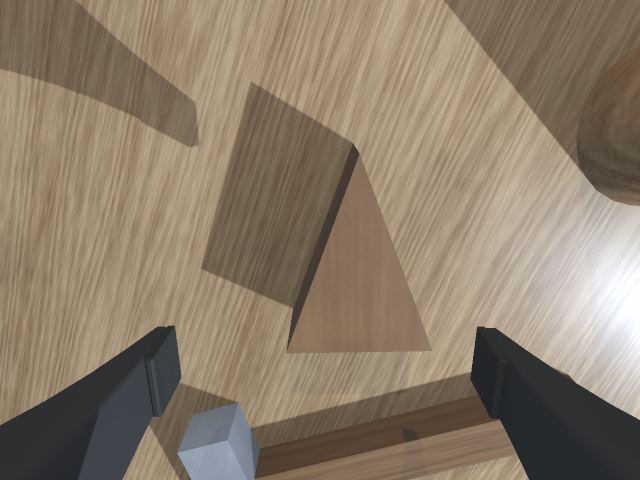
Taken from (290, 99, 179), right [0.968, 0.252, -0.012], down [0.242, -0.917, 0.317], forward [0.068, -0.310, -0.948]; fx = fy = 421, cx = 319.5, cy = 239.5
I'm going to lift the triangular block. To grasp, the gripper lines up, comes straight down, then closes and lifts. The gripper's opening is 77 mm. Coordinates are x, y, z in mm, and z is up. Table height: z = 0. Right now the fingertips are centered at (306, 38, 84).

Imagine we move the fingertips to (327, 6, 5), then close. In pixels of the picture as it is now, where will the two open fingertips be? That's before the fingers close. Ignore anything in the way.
(269, 323) and (434, 323)

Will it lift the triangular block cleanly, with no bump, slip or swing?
Yes
